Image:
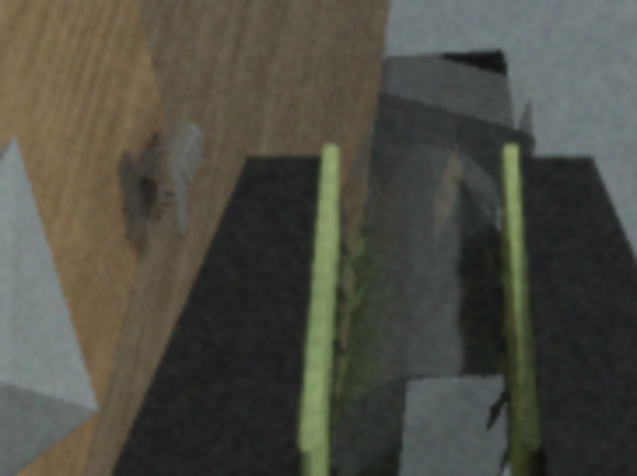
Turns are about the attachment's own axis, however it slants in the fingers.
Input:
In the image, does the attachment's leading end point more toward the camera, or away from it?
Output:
away

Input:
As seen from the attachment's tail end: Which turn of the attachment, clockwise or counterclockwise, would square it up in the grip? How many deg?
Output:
counterclockwise, 18 deg

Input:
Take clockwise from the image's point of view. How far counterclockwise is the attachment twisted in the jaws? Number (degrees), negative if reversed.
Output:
-18

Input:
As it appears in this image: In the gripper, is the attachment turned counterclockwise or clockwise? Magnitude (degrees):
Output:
clockwise, 18 deg
